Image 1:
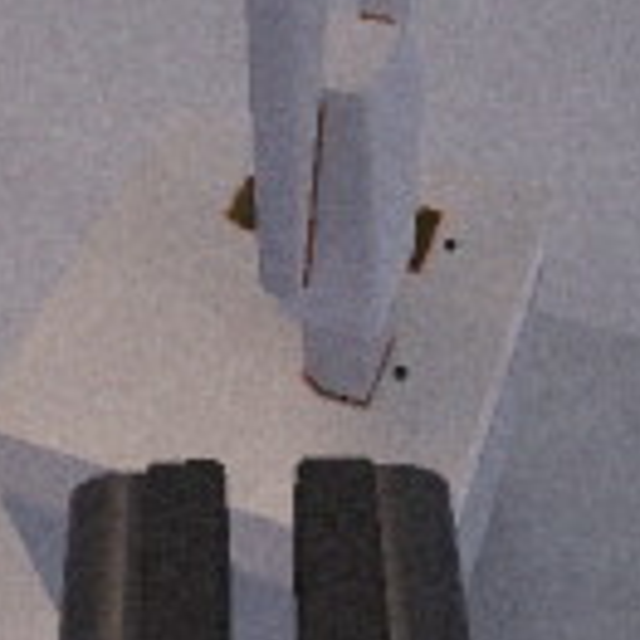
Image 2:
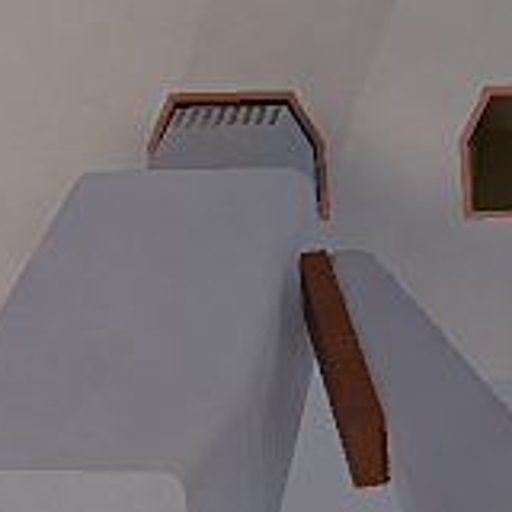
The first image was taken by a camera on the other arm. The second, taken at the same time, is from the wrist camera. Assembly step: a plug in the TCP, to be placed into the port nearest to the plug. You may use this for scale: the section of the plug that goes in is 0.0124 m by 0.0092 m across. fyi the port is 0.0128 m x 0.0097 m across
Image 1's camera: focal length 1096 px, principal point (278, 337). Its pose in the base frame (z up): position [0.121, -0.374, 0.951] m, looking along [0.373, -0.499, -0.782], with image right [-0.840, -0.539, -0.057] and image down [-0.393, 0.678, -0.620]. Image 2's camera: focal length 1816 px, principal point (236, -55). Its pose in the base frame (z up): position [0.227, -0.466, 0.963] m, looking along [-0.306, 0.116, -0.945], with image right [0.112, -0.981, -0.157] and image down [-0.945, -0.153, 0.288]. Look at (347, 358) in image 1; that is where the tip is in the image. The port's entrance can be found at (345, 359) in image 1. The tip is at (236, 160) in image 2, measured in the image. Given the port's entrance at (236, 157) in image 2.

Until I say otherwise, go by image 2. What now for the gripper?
It's lined up and straight, so push it straight in.
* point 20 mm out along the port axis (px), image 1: (344, 260)
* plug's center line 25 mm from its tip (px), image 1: (345, 230)
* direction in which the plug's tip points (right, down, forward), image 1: [0.06, 0.62, 0.78]
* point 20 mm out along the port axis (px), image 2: (190, 273)
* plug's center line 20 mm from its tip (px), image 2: (190, 277)
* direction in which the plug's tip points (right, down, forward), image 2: [0.16, -0.29, 0.94]
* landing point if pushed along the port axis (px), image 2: (237, 159)
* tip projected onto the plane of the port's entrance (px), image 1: (347, 359)
